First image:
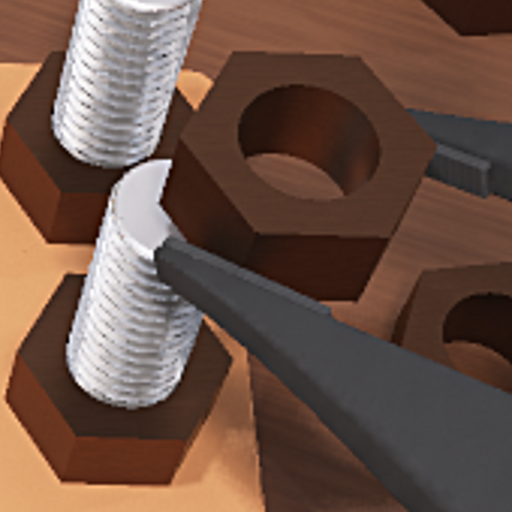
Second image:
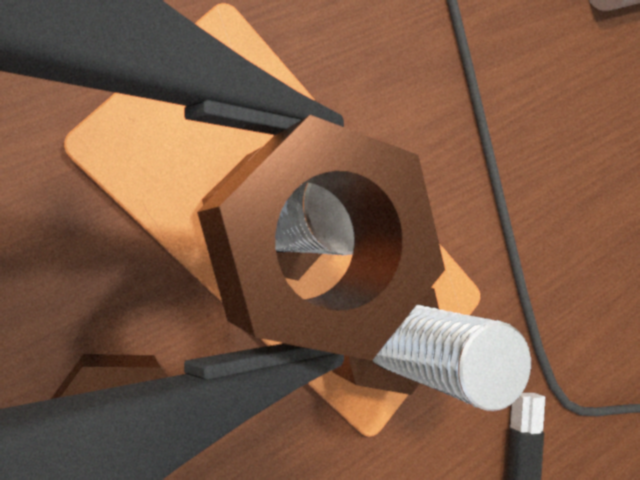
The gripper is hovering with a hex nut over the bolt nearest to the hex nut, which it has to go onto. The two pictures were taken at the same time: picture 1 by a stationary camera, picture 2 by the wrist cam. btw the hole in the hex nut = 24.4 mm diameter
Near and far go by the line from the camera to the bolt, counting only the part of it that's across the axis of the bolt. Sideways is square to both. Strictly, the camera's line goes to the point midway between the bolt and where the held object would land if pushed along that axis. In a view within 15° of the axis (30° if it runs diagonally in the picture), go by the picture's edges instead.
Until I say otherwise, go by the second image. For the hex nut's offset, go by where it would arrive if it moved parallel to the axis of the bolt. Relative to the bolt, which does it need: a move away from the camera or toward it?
away
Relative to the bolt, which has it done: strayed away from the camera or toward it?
toward
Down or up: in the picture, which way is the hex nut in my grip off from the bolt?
down
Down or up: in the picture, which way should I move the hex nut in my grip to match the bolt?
up
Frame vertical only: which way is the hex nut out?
Toward the bottom
